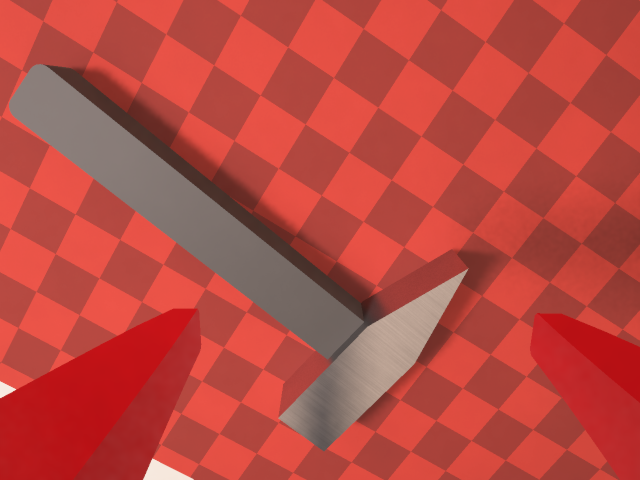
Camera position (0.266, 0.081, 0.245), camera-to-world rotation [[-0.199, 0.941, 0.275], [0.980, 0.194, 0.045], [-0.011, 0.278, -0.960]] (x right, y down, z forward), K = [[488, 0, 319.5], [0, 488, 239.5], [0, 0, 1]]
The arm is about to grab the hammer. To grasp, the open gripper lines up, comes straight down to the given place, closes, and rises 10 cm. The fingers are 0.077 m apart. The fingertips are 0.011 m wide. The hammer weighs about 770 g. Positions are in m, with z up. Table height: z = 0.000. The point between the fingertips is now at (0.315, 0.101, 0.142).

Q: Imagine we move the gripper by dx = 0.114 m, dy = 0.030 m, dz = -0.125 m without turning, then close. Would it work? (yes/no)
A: no
